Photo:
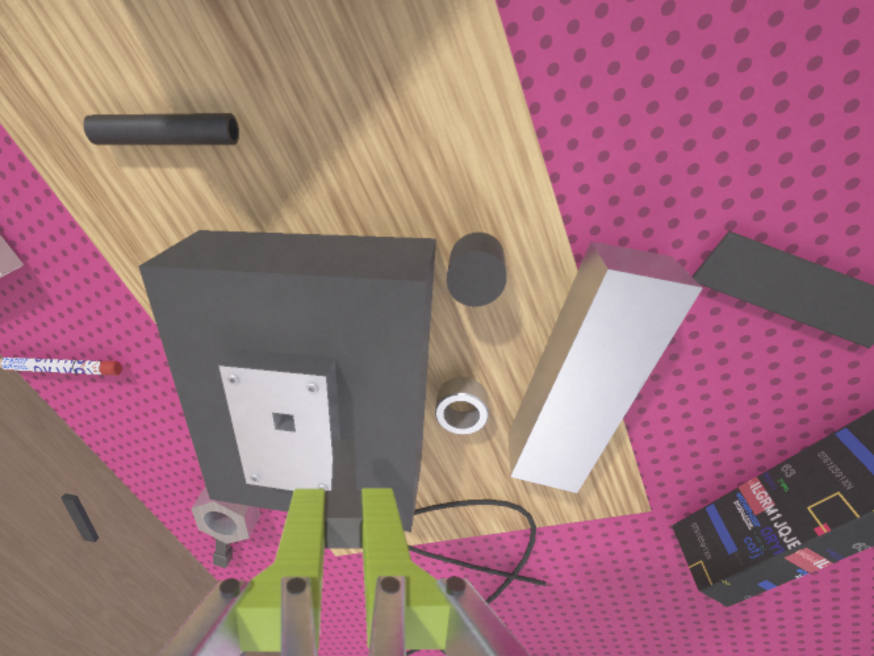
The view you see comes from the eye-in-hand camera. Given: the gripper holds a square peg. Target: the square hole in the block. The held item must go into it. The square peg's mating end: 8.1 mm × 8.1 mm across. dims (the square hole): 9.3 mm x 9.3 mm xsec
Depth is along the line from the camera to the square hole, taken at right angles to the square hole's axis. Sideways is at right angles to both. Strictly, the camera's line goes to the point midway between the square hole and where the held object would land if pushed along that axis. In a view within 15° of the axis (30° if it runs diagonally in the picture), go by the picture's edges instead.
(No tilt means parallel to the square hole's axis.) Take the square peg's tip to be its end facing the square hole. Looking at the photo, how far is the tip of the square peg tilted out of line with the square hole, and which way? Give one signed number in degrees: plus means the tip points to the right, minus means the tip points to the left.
-8.4°
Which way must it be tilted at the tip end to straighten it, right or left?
right
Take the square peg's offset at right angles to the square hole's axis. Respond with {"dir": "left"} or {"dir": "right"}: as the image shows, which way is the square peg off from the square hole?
{"dir": "right"}
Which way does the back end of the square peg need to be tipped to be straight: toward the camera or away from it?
The back end needs to be tipped away from the camera.
